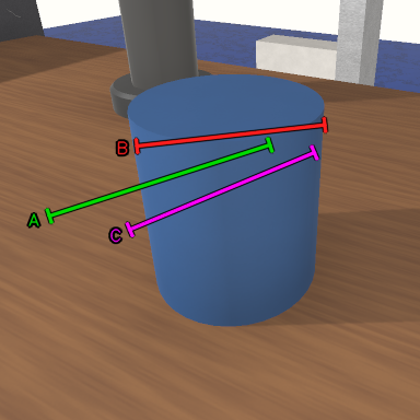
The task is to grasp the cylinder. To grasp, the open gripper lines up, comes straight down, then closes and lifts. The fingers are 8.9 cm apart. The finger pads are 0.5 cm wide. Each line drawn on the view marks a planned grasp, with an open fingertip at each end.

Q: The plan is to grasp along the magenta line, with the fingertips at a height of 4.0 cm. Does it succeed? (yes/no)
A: yes
